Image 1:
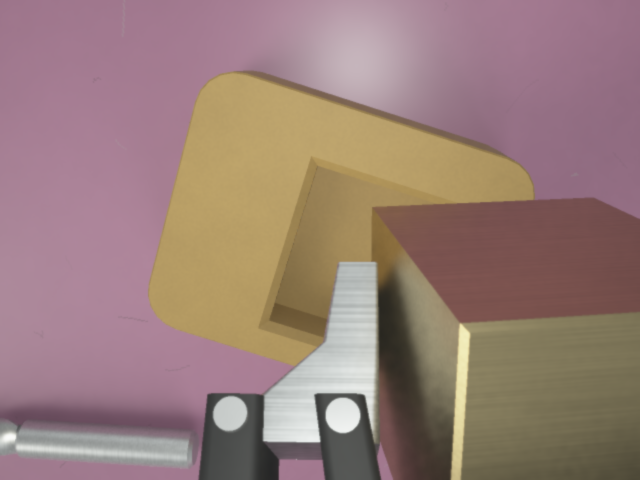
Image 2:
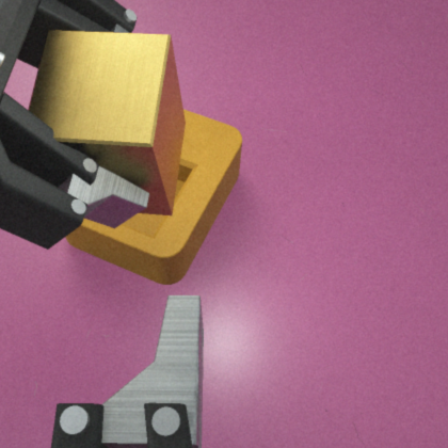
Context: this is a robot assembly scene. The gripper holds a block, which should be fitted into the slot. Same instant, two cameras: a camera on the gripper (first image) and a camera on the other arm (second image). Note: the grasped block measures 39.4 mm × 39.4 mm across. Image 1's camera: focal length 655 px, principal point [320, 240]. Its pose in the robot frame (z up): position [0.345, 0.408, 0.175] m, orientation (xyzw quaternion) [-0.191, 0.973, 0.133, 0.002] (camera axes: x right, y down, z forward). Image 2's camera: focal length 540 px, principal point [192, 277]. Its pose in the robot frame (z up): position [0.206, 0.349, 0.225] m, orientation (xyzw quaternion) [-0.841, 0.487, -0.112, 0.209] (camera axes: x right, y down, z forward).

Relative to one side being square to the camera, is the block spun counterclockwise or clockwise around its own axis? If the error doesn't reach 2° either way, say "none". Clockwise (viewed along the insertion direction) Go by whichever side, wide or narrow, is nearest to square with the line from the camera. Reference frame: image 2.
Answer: Clockwise

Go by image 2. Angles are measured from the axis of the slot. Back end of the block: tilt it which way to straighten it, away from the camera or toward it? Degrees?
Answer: Away from the camera, 8°

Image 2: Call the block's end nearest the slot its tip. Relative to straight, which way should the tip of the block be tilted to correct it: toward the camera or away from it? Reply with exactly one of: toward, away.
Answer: toward

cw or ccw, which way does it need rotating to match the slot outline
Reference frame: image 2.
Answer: cw

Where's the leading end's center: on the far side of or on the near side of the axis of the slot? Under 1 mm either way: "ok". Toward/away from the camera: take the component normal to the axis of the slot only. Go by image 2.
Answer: Near side

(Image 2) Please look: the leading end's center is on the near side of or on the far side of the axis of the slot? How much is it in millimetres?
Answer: Near side, 18.6 mm

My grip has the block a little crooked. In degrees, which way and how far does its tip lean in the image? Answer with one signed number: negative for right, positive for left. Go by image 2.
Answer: -6°

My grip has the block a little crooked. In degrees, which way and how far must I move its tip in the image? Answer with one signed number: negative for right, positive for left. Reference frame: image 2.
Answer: 6°
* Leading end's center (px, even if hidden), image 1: [476, 305]
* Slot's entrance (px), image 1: [372, 273]
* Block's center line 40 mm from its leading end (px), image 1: [586, 433]
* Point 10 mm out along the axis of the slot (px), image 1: [374, 287]
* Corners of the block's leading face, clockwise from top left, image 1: [375, 209], [586, 200], [565, 390], [372, 404]
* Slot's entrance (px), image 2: [133, 183]
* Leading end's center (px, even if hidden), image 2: [128, 165]
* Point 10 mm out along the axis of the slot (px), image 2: [131, 169]
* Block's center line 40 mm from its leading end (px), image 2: [103, 101]
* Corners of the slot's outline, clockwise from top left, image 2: [116, 138], [192, 166], [152, 233], [72, 201]
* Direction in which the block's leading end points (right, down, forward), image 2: [0.08, 0.31, 0.95]
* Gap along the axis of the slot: 35.2 mm
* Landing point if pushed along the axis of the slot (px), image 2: [138, 217]
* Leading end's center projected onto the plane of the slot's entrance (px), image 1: [449, 252]

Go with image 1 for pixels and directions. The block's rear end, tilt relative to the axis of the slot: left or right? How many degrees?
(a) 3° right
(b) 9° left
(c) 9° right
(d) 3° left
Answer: c

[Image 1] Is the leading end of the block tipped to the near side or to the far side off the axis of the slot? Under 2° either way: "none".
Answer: Near side

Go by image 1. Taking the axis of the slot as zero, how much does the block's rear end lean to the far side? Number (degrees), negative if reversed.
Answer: 5
